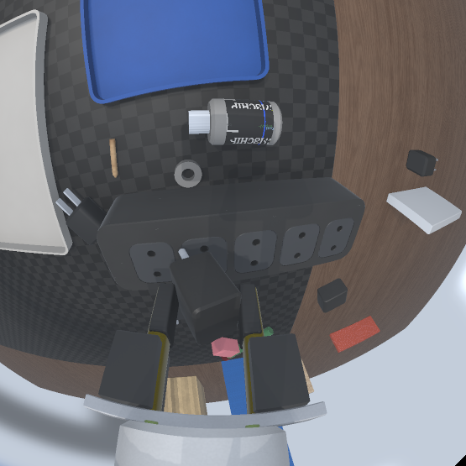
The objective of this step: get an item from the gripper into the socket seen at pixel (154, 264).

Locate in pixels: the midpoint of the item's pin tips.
(183, 261)

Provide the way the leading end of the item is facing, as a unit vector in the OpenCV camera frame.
[-0.46, -0.44, 0.77]

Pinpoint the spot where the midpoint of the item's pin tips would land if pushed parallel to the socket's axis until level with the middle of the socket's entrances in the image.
(182, 259)

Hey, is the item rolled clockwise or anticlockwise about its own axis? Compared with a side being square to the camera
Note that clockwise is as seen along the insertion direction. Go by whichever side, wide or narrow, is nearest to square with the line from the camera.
Clockwise

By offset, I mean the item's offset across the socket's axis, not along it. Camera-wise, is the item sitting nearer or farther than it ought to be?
nearer

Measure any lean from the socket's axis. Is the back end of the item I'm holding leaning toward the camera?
Yes.

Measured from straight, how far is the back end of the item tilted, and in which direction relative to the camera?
4°, toward the camera

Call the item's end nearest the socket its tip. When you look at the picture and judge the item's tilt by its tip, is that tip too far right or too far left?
The tip is too far left.

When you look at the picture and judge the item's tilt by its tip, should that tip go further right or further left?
The tip should go further right.
